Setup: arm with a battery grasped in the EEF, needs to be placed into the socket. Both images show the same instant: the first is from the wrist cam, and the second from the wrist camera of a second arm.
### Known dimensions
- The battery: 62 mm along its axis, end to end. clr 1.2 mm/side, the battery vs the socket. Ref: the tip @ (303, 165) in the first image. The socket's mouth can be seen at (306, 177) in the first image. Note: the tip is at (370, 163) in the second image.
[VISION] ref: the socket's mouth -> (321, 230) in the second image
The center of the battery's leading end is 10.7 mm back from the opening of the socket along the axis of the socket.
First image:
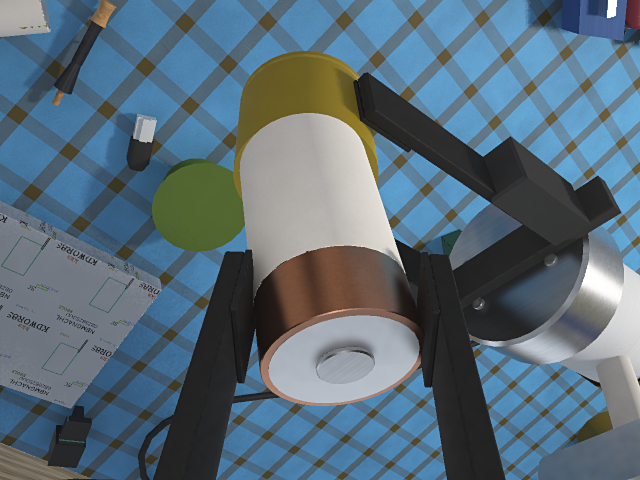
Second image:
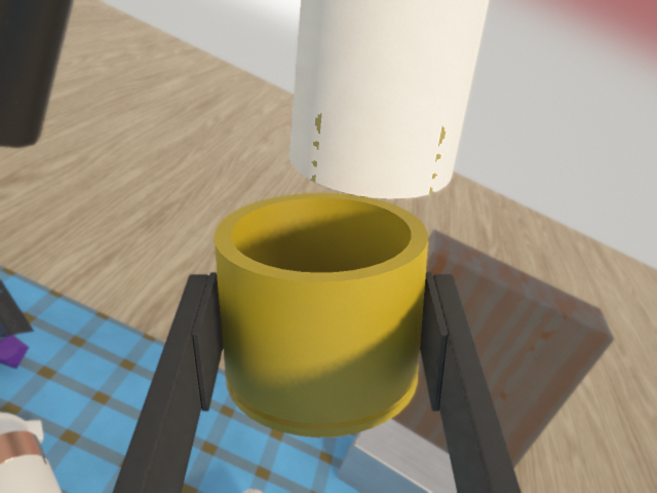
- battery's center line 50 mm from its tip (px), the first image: (335, 317)
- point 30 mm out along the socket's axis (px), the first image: (307, 255)
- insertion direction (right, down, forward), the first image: [-0.03, -0.73, 0.68]
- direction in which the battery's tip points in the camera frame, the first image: [-0.15, -0.71, 0.69]
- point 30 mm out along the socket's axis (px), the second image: (320, 76)
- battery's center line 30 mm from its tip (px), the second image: (392, 9)
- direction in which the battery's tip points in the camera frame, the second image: [-0.10, 0.86, 0.50]
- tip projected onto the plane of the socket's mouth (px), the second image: (368, 212)
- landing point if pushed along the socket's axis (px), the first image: (302, 140)
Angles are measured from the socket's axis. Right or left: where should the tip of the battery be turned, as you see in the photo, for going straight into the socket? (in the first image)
right
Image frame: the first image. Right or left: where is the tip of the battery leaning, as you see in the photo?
left
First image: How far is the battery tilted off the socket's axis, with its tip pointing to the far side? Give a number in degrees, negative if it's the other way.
1
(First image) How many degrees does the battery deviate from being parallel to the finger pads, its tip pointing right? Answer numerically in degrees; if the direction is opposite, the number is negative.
-11
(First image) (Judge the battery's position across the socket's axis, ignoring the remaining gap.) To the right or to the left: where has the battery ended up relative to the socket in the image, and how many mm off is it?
To the left, 0.8 mm
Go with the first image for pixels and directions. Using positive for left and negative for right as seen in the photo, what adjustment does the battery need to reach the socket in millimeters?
-0.8 mm
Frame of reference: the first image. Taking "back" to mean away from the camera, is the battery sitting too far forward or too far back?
too far forward
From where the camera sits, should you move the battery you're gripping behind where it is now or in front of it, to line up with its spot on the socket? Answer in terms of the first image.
Behind
